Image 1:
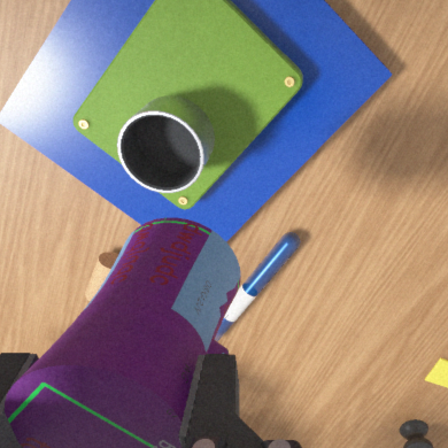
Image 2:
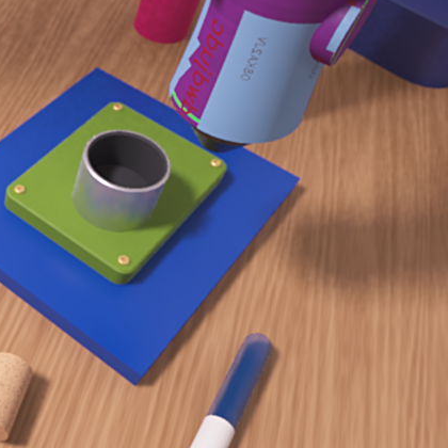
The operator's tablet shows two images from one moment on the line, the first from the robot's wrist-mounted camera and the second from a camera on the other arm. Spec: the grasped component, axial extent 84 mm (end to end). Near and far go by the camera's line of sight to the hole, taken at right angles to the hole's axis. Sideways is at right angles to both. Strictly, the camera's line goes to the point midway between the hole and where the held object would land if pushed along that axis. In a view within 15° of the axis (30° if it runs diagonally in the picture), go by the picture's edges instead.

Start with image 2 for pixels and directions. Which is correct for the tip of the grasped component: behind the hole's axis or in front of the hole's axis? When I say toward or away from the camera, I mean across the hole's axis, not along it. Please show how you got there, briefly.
Image 2: tip at (216, 141), hole at (127, 159)
Image 1: tip at (196, 243), hole at (160, 154)
Let g be the gap along the axis, d the offset away from image 2's camera, and s the offset to the right in image 2
s ≈ 26.9 mm
In image 2 it looks 14.4 mm out along the axis: 0.74 g + 0.67 d - 0.05 s = 14.4
In image 1 it looks 18.1 mm out along the axis: 0.43 g - 0.87 d - 0.24 s = 18.1
Solving: g = 32.4 mm, d = -12.2 mm
Final answer: in front

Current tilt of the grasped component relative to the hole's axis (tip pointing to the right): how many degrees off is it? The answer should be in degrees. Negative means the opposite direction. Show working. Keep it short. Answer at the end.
Tip at (216, 141)
50 mm back along its center line: (273, 10)
If it were straight, that would be at (282, 9)
The difference has a component of 8.8 px to the left
At about 3.82 px/mm, that's 8.8 / 3.82 = 2.3 mm
Its rear end leans asin(2.3 / 50) = 3° that way, so its tip points to the right
Final answer: +3

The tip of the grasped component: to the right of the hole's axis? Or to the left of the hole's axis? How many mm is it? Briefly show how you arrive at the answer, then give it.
Tip at (216, 141), hole at (127, 159)
Gap along the axis ≈ 32.2 mm
Pushed straight in, it lands at (185, 203)
Its miss has a component of 71.3 px to the right
Scale that way ≈ 2.65 px/mm
Offset = 71.3 / 2.65 = 26.9 mm
Final answer: right, 26.9 mm
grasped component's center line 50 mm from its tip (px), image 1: (150, 330)
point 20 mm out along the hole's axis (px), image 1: (146, 172)
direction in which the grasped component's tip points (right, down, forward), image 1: [0.05, -0.51, 0.86]
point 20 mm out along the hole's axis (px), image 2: (140, 121)
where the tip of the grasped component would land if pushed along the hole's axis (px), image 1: (211, 205)

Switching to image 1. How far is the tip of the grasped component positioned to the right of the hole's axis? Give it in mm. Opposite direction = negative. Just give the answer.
+28.1

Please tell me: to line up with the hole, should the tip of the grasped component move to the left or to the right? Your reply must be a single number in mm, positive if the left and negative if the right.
+28.1

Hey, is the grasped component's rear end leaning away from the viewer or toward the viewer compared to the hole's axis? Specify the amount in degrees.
away, 2°

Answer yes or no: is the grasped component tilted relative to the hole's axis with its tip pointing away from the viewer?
no
